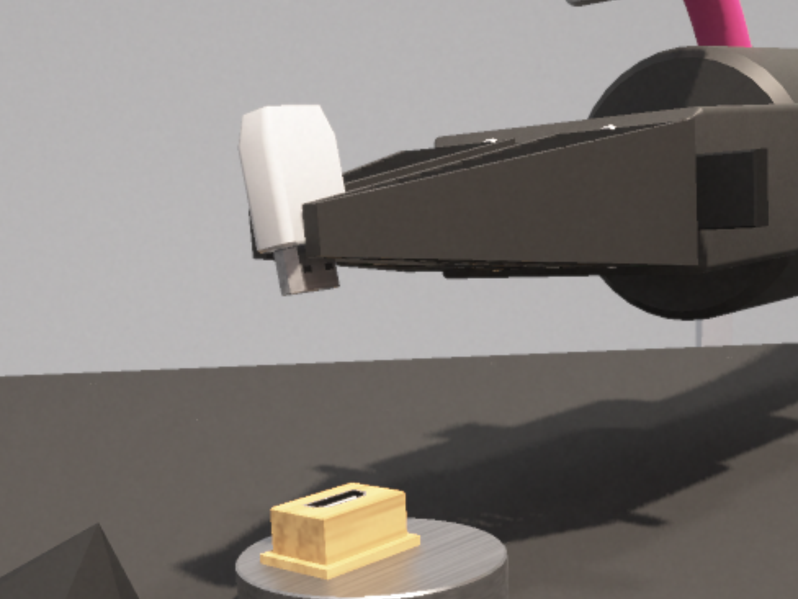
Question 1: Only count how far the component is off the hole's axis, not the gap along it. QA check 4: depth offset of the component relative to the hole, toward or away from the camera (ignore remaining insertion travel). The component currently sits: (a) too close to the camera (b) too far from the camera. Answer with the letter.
a

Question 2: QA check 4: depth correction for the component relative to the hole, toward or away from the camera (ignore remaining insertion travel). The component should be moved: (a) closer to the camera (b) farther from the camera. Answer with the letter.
b

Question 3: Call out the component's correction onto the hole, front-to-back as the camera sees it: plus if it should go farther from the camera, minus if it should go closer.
+4.8 mm

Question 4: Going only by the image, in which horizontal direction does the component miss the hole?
Leftward

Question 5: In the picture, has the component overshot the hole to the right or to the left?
It has overshot to the left.

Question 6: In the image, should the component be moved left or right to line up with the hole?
Right

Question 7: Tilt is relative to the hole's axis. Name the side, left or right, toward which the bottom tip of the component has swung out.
right

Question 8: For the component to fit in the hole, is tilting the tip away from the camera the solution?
Yes
